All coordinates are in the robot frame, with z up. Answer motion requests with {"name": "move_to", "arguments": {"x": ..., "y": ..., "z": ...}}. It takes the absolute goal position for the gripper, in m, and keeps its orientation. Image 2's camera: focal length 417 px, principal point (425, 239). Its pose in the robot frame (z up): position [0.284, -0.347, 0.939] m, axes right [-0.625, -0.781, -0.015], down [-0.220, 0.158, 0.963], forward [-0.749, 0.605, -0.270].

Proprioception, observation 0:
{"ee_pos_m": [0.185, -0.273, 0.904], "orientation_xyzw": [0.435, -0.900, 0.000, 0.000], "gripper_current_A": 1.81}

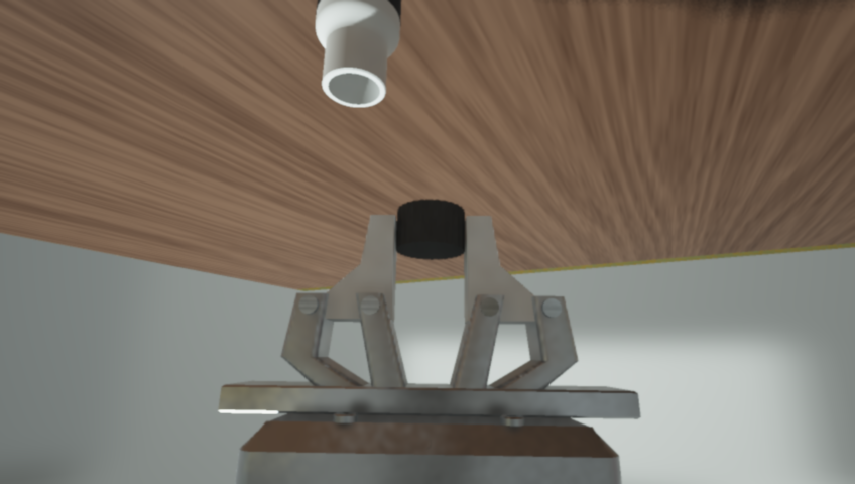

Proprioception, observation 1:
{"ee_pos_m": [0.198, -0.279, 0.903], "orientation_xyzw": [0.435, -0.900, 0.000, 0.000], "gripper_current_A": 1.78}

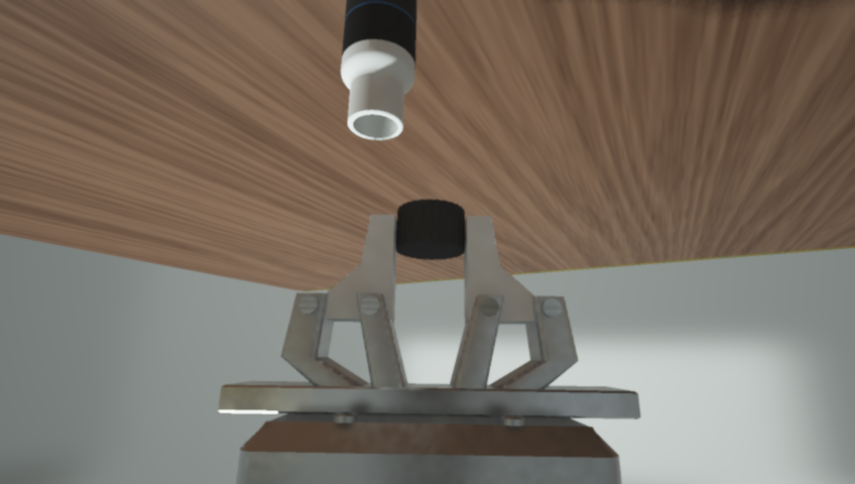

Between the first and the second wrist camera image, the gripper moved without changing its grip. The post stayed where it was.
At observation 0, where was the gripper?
[0.185, -0.273, 0.904]

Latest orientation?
[0.435, -0.900, 0.000, 0.000]

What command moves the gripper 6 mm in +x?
{"name": "move_to", "arguments": {"x": 0.204, "y": -0.279, "z": 0.903}}
